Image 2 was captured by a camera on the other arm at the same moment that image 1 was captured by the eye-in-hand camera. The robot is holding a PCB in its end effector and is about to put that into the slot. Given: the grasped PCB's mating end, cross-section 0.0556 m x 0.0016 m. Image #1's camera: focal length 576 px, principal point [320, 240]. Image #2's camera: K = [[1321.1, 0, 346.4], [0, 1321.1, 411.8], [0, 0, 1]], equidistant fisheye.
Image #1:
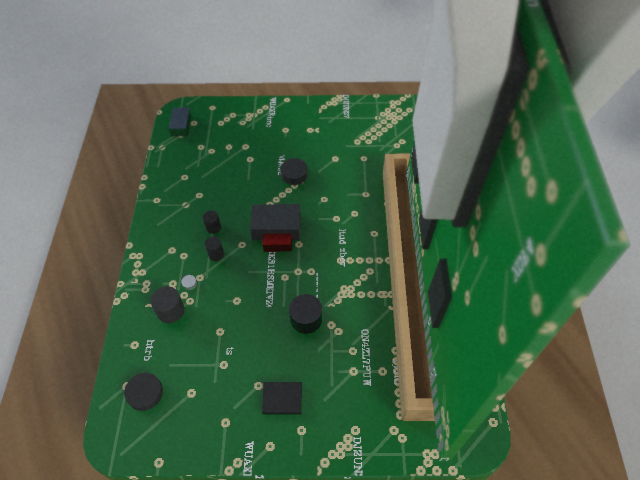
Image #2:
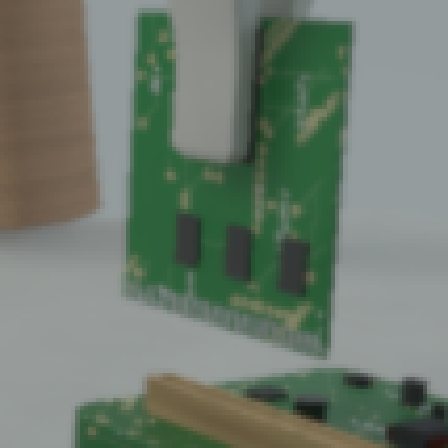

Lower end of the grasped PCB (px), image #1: [424, 294]
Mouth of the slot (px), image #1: [410, 262]
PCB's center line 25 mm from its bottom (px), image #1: [455, 206]
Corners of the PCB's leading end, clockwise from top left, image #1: [406, 176], [414, 176], [449, 455], [438, 455]
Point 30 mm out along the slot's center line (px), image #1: [432, 165]
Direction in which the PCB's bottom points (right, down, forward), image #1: [-0.02, 0.57, 0.82]
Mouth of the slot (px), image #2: [264, 411]
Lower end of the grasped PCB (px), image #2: [217, 325]
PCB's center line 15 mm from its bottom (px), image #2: [222, 245]
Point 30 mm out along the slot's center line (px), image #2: [278, 245]
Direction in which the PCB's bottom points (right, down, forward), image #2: [-0.08, 0.95, 0.29]
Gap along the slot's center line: 13 mm
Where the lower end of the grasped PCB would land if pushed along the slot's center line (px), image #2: [213, 392]
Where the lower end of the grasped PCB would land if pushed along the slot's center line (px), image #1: [415, 326]
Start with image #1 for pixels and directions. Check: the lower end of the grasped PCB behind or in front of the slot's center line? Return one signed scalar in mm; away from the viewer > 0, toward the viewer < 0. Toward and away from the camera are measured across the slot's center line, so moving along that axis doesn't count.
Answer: -14
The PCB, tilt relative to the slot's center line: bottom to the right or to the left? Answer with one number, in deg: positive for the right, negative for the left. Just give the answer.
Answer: -2
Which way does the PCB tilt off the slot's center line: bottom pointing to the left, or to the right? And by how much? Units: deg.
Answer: 2 degrees left
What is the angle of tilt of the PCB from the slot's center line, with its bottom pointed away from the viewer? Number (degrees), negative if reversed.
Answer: -1
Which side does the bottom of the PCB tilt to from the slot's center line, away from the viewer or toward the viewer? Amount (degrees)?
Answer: 1 degree toward
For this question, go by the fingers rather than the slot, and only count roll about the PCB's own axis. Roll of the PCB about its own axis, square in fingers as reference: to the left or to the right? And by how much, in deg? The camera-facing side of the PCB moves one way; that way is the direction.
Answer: 1 degree right
